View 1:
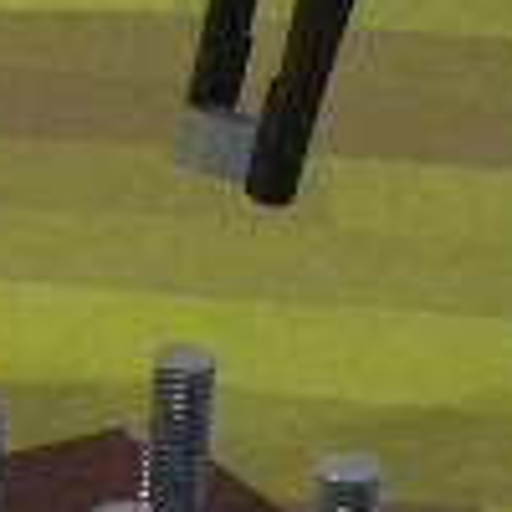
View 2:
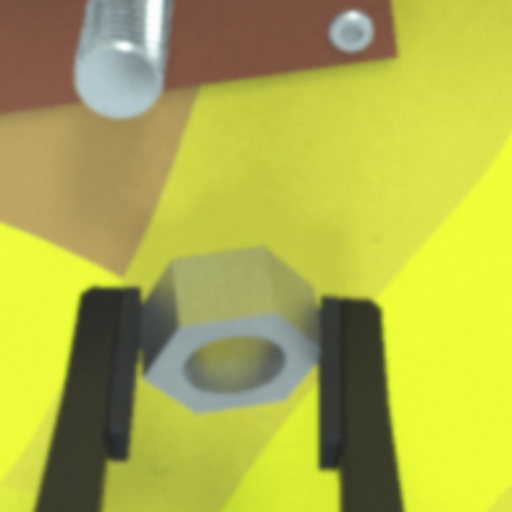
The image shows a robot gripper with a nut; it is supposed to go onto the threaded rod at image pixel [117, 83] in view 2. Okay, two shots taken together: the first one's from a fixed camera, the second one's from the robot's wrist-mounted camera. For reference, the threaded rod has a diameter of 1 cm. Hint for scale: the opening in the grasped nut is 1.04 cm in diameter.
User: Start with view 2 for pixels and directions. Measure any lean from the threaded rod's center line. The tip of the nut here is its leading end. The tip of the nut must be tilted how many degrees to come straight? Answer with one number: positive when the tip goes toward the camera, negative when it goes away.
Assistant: -14°
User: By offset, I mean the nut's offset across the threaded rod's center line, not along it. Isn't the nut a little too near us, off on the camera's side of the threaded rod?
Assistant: No
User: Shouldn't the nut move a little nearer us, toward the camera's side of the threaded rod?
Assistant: Yes
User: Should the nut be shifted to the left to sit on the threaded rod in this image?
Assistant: Yes
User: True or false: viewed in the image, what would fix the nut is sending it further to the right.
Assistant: False
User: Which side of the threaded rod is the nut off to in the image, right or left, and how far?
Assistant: Right, 13.5 mm
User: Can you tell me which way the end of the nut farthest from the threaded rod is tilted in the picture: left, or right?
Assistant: Right
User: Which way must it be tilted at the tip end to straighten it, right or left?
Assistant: right
